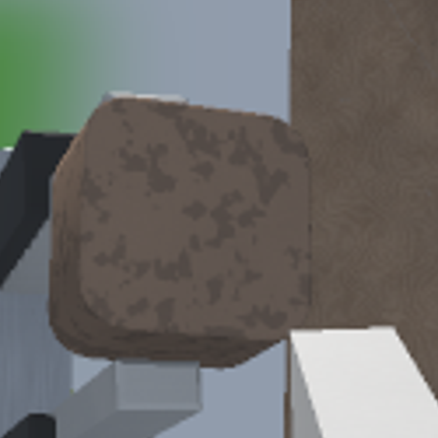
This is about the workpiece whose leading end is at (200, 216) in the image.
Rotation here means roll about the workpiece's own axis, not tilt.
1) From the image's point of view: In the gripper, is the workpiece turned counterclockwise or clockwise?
Clockwise
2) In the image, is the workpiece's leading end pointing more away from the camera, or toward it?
Toward
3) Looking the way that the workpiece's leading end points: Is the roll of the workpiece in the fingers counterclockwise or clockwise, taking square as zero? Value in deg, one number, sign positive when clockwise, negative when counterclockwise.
-3.6
